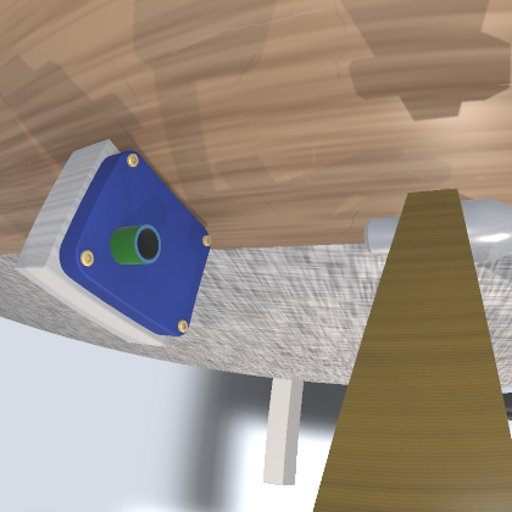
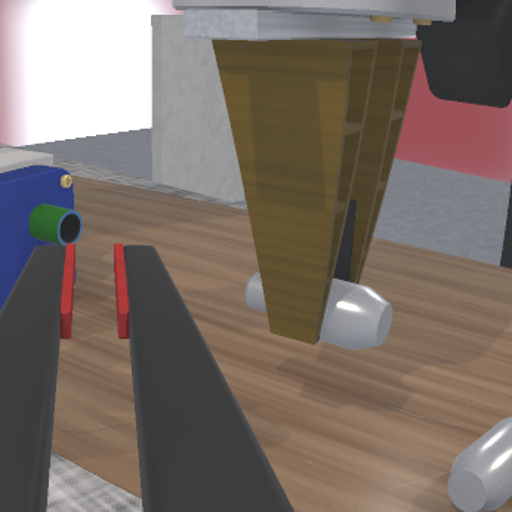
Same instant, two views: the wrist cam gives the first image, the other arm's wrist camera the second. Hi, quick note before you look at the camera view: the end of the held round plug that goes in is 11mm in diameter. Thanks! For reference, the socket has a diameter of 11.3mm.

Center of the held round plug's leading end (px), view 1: (367, 237)
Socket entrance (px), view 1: (148, 244)
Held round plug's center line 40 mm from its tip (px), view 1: (506, 229)
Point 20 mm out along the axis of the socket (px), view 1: (187, 240)
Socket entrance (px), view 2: (70, 228)
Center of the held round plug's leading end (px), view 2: (251, 288)
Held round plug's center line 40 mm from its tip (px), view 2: (374, 321)
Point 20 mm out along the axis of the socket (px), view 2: (111, 238)
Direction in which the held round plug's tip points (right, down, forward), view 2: [-0.73, -0.20, 0.65]
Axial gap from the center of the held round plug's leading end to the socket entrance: 81.2 mm
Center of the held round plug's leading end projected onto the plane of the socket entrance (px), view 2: (54, 238)
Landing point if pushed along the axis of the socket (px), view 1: (163, 252)
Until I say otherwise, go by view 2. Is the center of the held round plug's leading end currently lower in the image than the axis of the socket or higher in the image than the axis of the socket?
Lower
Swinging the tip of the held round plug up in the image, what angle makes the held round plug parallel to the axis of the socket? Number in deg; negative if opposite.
-1
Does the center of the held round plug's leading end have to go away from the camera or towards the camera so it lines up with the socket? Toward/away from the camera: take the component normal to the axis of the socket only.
Away
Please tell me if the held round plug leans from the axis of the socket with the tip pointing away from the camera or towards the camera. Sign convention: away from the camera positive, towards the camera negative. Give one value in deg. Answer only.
2
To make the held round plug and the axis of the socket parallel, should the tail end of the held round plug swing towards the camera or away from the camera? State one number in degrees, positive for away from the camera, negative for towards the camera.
2
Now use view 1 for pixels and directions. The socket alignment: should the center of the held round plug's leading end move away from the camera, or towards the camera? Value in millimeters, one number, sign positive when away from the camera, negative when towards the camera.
-8.0
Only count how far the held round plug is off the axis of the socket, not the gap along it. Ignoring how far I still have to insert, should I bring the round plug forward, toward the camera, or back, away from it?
I should bring it forward.
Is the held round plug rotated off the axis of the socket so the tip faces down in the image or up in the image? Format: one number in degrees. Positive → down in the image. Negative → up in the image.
-1
